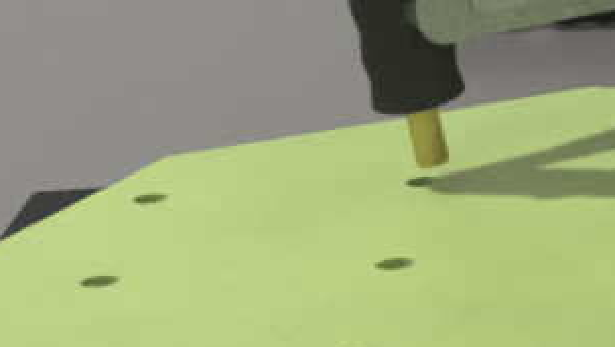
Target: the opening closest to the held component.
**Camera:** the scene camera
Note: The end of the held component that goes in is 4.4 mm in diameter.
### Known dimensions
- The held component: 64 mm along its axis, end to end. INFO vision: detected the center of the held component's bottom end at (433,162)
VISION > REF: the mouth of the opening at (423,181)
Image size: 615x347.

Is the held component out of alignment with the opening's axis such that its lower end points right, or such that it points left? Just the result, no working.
right
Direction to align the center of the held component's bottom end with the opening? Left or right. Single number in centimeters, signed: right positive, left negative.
-0.2
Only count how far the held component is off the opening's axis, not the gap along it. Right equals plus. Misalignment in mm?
2 mm
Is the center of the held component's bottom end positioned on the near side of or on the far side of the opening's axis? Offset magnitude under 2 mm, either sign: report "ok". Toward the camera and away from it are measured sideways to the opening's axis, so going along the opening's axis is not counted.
ok
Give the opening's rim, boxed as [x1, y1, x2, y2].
[405, 176, 441, 186]
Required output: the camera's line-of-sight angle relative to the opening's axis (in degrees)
75
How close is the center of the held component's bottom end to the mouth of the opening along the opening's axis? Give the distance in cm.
0.3 cm
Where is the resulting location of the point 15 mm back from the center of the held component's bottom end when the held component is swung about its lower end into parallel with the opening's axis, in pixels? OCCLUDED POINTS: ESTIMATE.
(422,53)
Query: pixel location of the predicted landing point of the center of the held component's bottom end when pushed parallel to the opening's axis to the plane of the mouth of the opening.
(435,180)
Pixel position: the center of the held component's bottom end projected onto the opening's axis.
(421,162)
